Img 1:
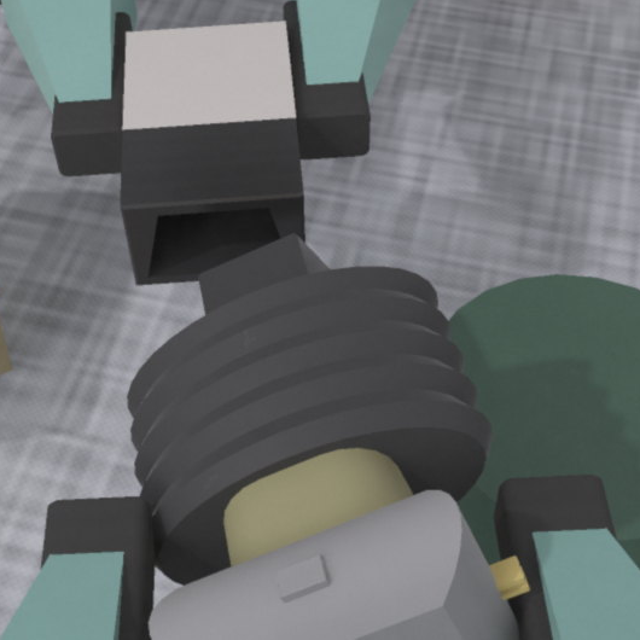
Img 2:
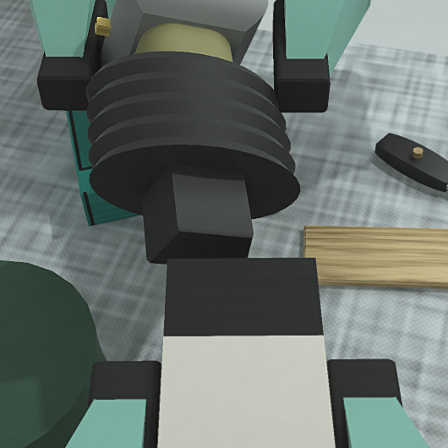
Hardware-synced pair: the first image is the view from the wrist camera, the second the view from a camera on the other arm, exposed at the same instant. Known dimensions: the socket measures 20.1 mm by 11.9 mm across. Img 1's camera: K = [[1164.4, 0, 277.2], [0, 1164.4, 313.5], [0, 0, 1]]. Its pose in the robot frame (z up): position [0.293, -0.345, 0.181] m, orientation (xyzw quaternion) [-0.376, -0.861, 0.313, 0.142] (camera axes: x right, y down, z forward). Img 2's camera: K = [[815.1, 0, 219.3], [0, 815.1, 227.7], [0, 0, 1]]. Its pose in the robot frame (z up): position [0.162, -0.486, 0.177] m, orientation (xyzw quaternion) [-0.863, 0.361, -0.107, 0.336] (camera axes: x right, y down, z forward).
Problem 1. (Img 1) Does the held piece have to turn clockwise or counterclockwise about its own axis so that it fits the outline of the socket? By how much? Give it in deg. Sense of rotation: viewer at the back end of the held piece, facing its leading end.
19.2 deg clockwise

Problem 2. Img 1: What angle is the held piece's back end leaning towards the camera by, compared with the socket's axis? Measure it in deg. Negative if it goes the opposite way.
6.9

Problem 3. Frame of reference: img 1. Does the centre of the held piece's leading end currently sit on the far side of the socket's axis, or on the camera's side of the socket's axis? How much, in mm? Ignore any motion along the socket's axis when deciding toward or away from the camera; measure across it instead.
0.4 mm to the camera's side
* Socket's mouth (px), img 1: [216, 242]
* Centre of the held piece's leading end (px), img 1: [262, 279]
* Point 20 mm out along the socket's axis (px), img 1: [221, 359]
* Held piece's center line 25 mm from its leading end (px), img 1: [297, 420]
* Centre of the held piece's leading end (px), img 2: [207, 251]
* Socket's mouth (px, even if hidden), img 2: [240, 285]
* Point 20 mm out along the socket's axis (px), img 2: [238, 199]
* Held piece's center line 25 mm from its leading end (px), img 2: [192, 142]
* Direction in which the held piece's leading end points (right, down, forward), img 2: [0.12, 0.82, -0.56]
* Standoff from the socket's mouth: 7.5 mm
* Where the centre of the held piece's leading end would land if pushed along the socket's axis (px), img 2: [206, 285]
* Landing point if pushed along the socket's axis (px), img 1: [259, 238]

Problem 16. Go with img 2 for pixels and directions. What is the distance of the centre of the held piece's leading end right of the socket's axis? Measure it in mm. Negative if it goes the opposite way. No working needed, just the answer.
-5.8

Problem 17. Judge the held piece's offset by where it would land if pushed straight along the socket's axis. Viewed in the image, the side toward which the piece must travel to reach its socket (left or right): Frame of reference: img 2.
Right
